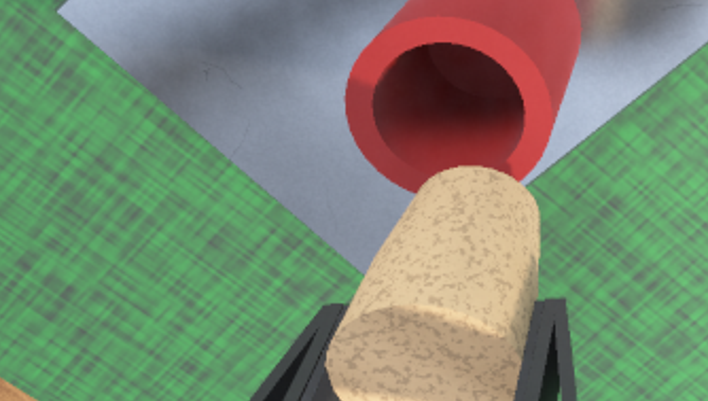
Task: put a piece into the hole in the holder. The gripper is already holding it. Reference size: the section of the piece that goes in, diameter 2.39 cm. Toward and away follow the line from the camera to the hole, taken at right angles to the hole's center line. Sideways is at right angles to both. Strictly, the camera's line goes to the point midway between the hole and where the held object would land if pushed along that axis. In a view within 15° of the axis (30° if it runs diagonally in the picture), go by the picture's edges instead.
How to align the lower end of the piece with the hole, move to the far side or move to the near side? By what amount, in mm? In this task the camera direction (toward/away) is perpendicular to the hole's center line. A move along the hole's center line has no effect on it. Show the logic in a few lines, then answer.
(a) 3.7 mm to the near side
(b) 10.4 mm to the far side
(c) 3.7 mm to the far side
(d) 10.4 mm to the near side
Leading end at (477, 215), hole at (449, 112)
Gap along the axis ≈ 7.1 mm
Pushed straight in, it lands at (487, 190)
Its miss has a component of 56.3 px to the far side
Scale that way ≈ 5.39 px/mm
Offset = 56.3 / 5.39 = 10.4 mm
Final answer: d
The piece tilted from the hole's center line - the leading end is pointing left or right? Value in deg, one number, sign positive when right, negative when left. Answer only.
-4
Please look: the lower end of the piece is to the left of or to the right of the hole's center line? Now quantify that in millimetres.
11.1 mm right
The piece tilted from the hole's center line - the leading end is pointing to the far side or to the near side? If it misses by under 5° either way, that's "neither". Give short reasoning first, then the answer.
If it were straight, the piece would be seen about 36° from end-on
It's seen about 44° from end-on
Its rear end leans 44 - 36 = 8° to the far side, so its leading end points to the near side
Final answer: Near side
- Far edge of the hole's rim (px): (420, 171)
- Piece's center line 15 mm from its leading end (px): (453, 289)
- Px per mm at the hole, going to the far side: 5.5
